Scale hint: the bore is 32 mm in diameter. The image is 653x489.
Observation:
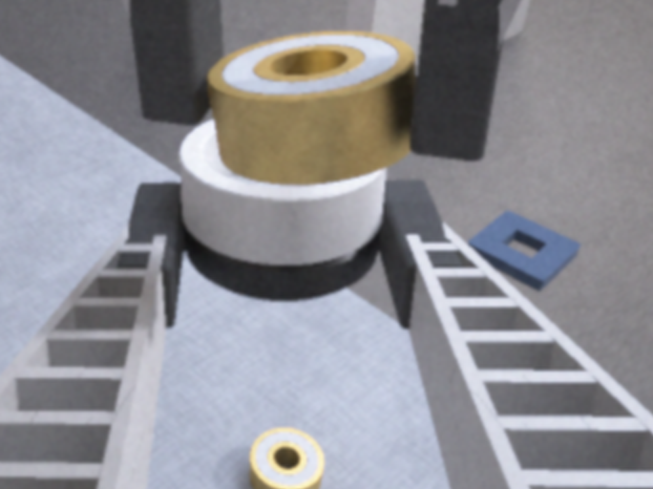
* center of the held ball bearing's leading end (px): [315, 140]
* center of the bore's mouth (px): [282, 148]
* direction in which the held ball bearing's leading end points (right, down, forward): [0.16, 0.88, 0.44]
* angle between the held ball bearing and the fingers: 9°
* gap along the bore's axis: 14.6 mm
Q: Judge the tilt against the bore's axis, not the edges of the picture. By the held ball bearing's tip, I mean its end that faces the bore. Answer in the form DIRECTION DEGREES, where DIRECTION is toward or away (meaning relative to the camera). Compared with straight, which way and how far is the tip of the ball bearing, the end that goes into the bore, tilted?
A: toward 2
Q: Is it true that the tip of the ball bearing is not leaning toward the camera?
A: No
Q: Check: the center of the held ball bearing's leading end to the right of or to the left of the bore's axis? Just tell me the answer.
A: right
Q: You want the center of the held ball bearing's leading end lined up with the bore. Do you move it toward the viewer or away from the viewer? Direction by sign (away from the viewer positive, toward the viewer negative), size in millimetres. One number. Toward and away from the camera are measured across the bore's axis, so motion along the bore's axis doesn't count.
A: 26.6
